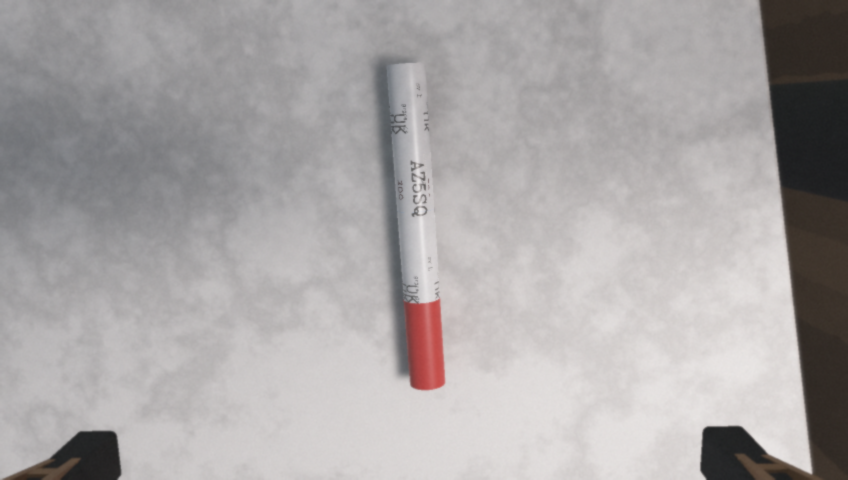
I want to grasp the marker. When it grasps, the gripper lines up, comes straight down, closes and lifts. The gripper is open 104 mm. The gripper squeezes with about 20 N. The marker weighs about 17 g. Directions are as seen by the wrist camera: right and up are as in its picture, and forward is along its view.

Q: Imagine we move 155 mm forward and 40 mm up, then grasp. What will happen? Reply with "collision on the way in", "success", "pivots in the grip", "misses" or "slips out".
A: misses
